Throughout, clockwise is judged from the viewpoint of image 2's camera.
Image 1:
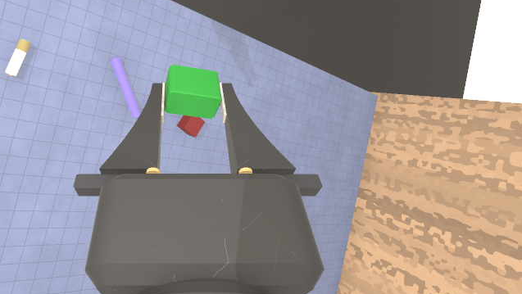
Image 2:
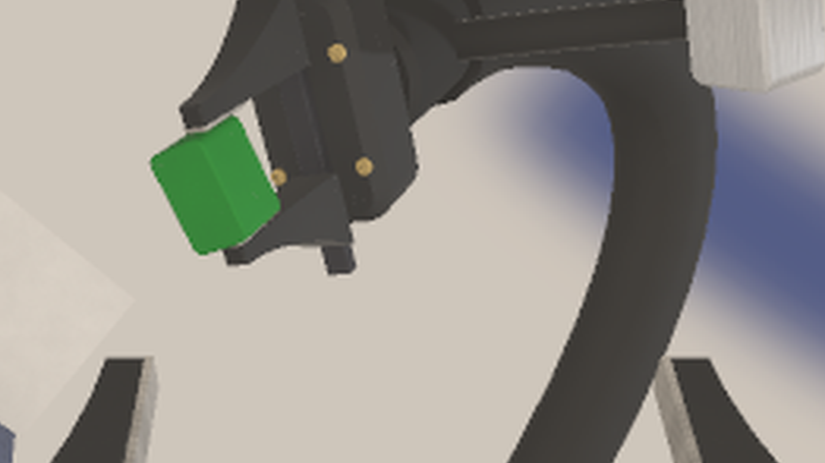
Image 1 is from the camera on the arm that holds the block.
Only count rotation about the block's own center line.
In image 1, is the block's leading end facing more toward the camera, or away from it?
away
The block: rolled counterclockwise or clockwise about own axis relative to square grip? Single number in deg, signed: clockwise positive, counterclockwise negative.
-12
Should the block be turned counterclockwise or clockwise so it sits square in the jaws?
clockwise
